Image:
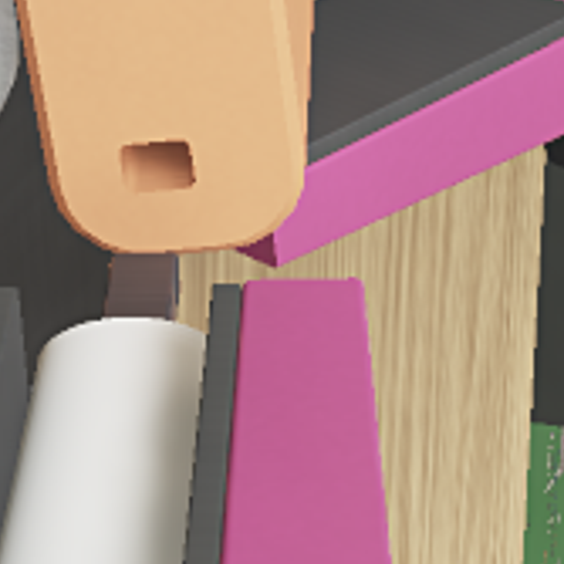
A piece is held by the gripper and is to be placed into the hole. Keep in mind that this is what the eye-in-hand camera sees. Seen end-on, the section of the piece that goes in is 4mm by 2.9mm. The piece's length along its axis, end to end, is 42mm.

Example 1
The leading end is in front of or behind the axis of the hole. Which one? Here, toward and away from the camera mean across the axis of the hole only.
Behind
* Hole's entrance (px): (157, 166)
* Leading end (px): (146, 272)
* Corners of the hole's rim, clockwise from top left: (117, 145), (189, 138), (196, 187), (125, 194)
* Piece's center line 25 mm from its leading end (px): (109, 505)
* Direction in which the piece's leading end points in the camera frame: [0.04, -0.47, 0.88]
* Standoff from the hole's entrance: 11.2 mm
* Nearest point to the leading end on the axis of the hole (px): (143, 249)
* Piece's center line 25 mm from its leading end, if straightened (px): (109, 505)
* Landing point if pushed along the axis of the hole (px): (159, 188)
